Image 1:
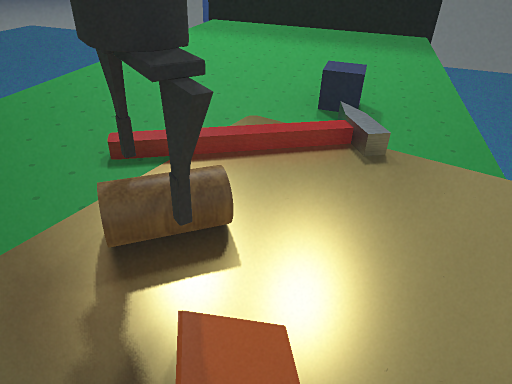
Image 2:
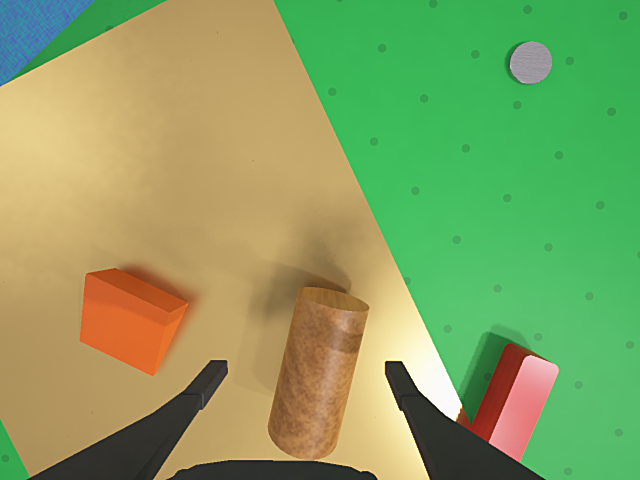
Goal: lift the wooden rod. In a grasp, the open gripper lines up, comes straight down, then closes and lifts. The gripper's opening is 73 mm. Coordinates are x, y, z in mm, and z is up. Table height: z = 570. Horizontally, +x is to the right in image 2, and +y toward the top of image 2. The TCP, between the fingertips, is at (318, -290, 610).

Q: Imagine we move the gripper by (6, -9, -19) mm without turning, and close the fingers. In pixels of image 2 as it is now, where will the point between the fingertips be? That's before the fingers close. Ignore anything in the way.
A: (319, 365)

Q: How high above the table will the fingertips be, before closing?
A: 21 mm

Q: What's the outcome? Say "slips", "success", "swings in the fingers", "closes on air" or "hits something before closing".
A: success
